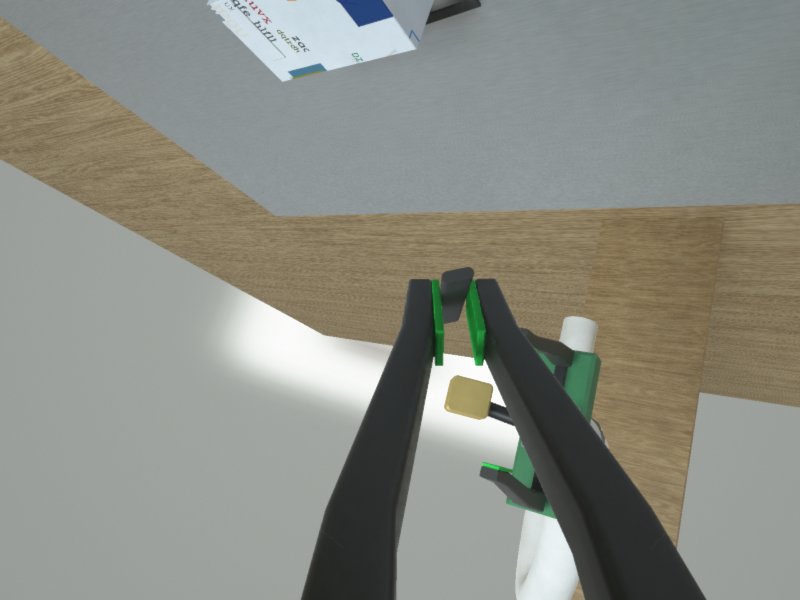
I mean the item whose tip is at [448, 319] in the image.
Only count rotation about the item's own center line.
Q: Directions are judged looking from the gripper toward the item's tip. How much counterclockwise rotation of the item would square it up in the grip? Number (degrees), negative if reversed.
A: -11

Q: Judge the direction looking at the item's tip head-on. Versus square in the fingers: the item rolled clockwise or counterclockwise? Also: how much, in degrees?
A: 11 degrees clockwise

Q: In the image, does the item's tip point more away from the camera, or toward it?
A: away

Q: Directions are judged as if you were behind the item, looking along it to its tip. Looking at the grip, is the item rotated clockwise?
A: no

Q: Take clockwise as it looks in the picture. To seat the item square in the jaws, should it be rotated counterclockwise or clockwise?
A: clockwise
